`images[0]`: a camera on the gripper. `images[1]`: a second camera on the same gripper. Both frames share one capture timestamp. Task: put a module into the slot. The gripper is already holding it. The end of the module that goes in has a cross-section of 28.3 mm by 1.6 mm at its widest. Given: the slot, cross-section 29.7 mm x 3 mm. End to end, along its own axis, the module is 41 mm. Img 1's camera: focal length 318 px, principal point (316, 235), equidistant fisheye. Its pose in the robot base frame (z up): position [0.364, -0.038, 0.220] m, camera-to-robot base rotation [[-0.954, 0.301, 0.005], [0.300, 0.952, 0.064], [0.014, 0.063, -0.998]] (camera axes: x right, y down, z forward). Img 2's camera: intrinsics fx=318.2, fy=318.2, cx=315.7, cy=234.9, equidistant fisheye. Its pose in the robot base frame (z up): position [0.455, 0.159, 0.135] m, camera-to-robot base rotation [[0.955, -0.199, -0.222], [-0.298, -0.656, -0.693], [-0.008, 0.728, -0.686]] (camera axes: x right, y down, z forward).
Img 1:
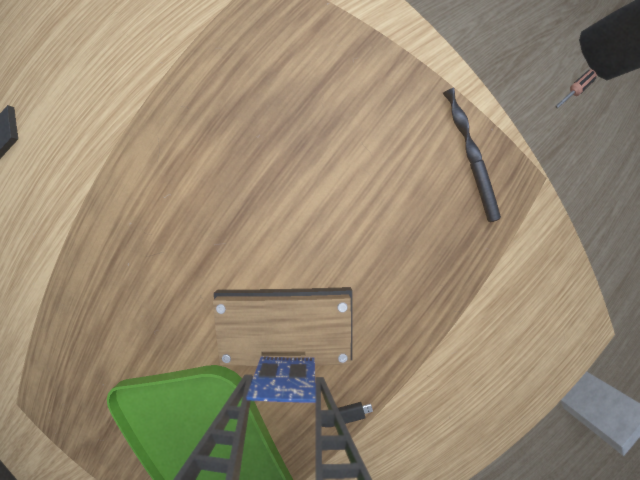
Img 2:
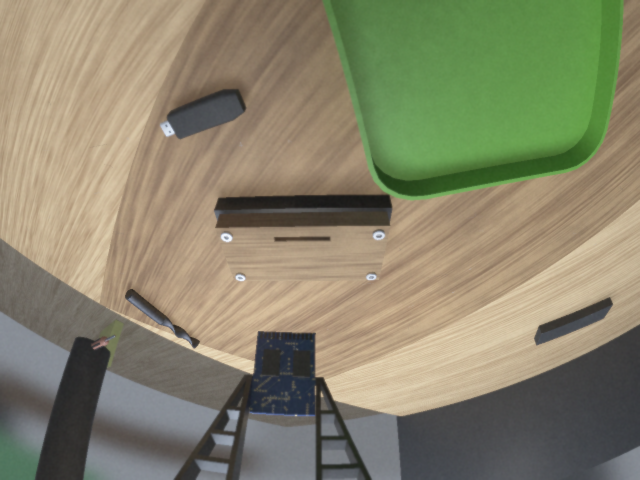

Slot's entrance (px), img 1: (283, 354)
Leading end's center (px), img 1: (287, 358)
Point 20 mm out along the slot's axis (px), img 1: (280, 367)
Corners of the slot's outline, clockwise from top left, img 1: (261, 352), (304, 351), (305, 355), (261, 356)
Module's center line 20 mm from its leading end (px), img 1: (284, 376)
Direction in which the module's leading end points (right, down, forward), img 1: [-0.01, -0.06, 1.00]
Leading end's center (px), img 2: (286, 332)
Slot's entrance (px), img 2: (302, 239)
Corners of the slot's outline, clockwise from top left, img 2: (274, 237), (330, 236), (330, 240), (274, 241)
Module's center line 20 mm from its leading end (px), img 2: (284, 370)
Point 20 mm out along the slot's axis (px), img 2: (300, 269)
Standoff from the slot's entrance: 44.9 mm
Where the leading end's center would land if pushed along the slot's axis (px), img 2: (291, 261)
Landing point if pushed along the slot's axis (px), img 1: (292, 329)
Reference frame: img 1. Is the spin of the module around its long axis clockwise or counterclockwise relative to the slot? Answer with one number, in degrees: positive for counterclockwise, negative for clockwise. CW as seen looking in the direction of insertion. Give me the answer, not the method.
-2
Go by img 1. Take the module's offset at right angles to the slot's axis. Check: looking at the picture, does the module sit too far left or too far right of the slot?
Too far right
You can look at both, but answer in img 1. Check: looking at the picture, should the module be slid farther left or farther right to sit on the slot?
Farther left
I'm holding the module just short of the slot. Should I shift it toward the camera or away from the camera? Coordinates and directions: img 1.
I should shift it away from the camera.
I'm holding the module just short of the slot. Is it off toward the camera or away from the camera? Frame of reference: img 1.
It's off toward the camera.
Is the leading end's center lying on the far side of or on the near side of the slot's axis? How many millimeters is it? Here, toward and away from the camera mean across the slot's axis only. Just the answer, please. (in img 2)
19.0 mm to the far side
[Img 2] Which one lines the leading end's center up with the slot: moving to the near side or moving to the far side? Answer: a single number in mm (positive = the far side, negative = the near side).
-19.0
